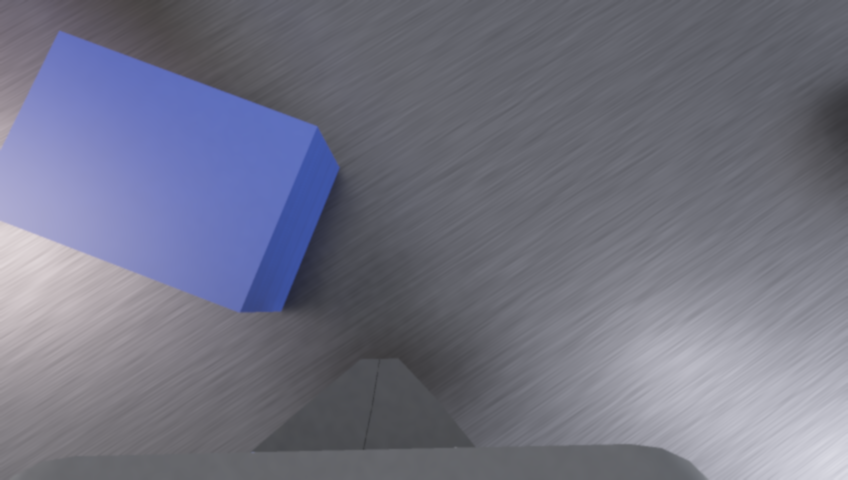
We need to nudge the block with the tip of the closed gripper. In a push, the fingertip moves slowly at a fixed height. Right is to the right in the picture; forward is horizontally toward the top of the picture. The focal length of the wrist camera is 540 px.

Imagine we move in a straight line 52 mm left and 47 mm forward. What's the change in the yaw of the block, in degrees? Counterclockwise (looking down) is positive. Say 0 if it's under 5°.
0

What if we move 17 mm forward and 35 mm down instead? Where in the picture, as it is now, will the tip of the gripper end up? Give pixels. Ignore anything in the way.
(387, 318)

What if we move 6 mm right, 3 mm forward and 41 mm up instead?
(395, 394)
